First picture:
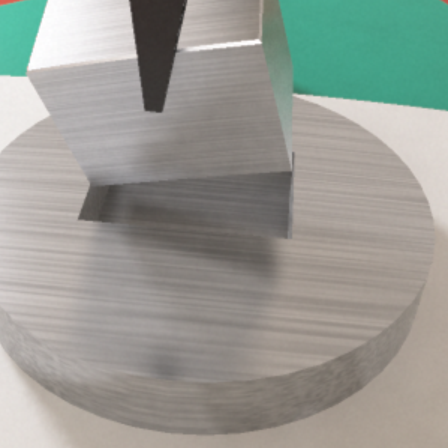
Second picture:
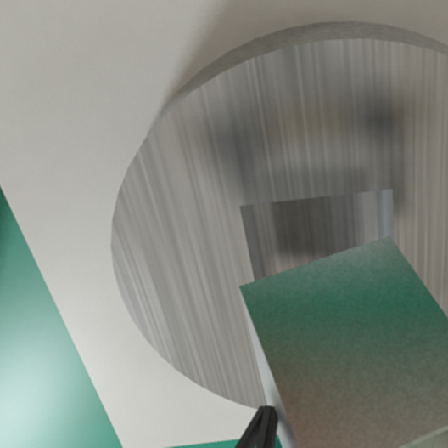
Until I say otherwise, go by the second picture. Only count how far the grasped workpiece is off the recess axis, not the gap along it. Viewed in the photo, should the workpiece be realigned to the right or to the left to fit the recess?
Right
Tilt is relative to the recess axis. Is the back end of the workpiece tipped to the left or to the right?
right
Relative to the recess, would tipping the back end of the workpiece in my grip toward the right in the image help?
No
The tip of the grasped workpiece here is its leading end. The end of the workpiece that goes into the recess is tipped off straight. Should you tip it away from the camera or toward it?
away
